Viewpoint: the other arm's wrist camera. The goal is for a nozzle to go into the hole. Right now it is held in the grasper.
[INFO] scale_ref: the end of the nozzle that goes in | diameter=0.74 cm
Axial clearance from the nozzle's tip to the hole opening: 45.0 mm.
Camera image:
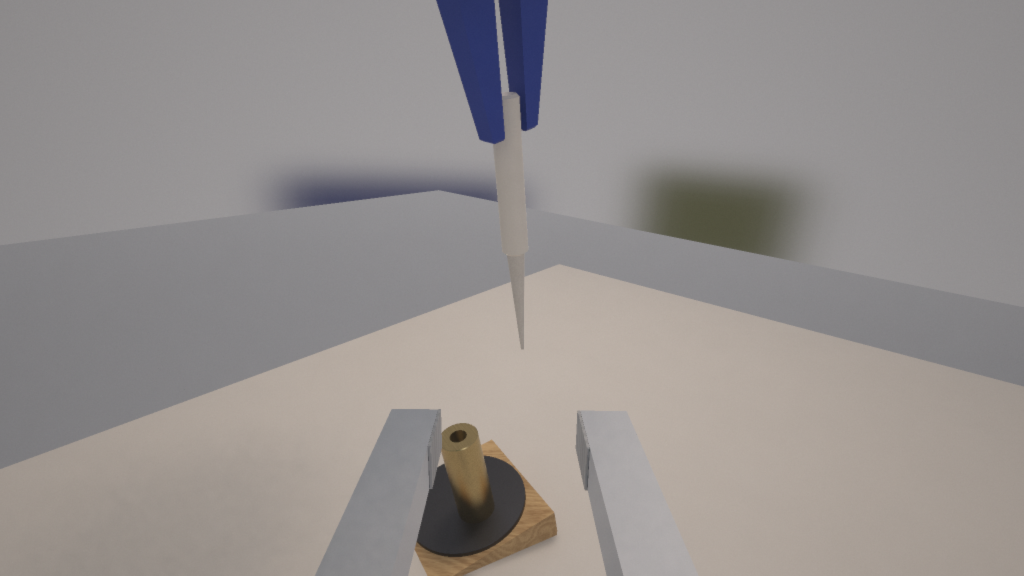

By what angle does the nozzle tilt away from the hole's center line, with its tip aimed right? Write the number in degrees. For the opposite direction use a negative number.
-4
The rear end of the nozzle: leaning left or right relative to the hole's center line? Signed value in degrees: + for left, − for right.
-4
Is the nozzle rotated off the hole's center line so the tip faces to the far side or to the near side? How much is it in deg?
far side, 3 degrees
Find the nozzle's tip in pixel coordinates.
(522, 348)
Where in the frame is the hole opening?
(458, 436)
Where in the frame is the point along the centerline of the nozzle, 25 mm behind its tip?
(519, 301)
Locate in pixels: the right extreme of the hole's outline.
(466, 434)
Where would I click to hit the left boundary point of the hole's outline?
(449, 438)
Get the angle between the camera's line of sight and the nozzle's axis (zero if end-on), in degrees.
55 degrees
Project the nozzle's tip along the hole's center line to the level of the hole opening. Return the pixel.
(535, 424)
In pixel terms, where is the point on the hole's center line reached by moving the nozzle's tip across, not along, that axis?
(439, 361)
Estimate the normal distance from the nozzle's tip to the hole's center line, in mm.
38.7 mm
